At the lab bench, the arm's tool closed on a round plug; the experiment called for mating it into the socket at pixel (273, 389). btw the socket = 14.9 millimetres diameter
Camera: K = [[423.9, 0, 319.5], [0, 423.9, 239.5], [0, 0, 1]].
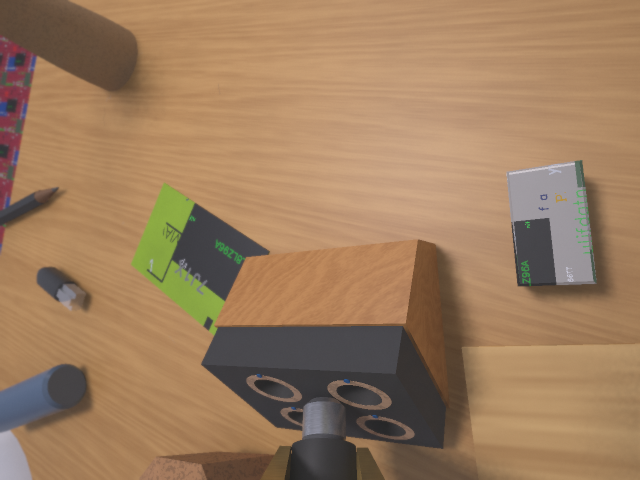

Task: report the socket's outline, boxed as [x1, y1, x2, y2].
[254, 379, 293, 398]
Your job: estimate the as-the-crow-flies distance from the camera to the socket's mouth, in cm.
16.0 cm
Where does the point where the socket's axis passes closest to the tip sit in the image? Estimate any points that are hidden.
(272, 392)
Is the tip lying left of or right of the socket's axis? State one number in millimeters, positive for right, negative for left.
18.1
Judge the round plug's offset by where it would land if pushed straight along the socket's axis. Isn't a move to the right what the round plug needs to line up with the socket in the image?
No
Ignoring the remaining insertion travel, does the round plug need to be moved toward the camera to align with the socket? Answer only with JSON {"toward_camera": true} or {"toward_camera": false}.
{"toward_camera": false}
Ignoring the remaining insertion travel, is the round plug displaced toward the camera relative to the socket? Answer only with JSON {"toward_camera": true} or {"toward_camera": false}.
{"toward_camera": true}
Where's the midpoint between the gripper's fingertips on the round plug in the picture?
(323, 464)
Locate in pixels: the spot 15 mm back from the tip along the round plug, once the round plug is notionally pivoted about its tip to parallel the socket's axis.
(312, 448)
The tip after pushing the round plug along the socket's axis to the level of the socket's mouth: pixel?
(325, 398)
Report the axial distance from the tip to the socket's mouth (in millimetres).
1.3
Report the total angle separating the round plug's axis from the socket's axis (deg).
13
